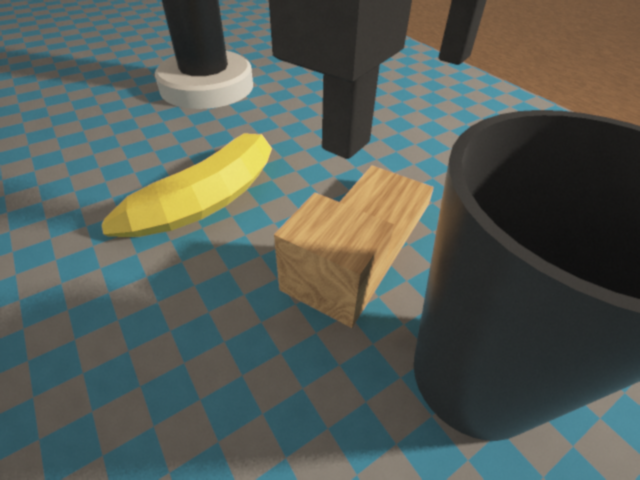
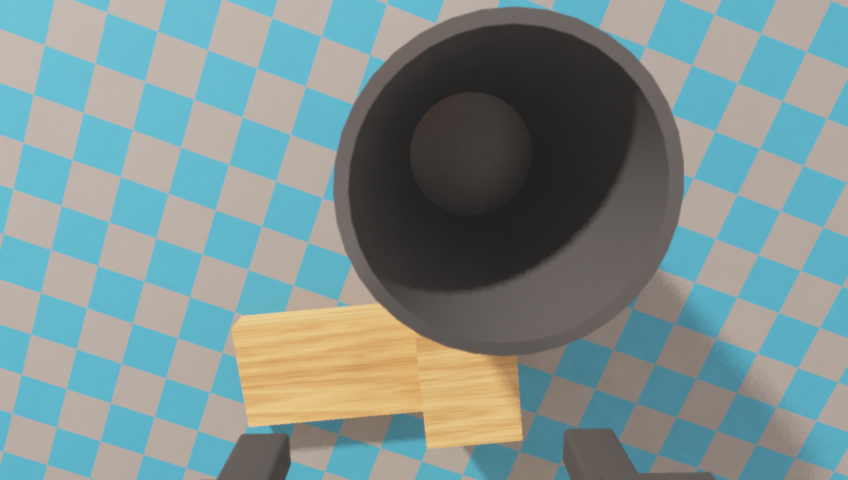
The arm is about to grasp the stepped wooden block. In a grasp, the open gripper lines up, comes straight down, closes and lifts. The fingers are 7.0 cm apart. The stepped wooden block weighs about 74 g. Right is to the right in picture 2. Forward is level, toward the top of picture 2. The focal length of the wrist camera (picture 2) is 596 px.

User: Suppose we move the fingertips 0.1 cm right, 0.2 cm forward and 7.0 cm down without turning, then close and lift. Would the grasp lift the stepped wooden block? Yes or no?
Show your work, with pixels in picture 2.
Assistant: Open fingertips: [334, 337] and [522, 334]
Their height above the table: 3.8 cm
Way in: clear.
The fingers overlap it by 0.5 cm from their tips.
Width at the pads: 3.6 cm
Once gripped, the pads press on it head-on.
Weight: about 74 g
Center of mass: [408, 364], 3.2 cm horizontally from the middle of where it's gripped
The pads can hold that.
Answer: Yes

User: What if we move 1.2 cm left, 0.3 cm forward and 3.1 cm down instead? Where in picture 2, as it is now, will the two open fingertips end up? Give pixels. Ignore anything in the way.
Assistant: [273, 383] and [501, 380]

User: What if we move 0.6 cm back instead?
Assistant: [292, 469] and [561, 465]
